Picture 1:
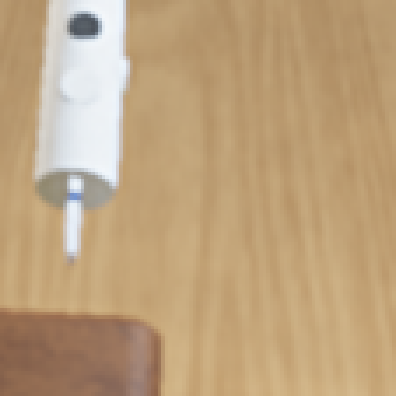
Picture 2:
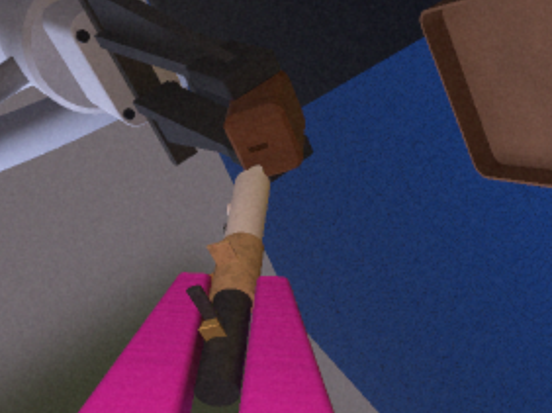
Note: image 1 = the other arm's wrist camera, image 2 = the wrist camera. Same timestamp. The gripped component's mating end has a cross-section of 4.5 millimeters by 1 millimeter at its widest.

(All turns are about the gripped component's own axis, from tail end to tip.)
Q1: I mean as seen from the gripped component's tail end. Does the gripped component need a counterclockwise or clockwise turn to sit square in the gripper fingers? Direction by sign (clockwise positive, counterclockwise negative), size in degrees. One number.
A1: +22
